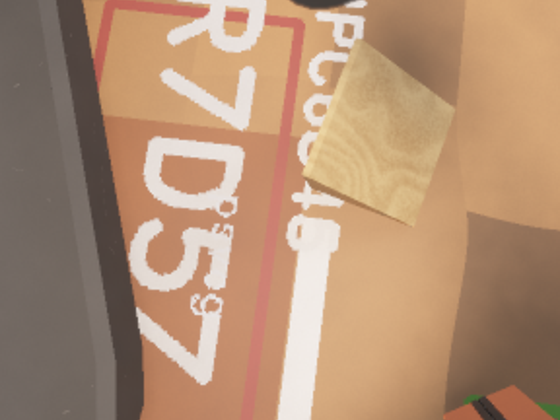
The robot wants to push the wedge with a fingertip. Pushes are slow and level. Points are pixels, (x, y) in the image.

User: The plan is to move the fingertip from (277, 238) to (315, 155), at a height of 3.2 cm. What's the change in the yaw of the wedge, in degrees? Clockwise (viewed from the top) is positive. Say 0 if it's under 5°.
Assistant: 22
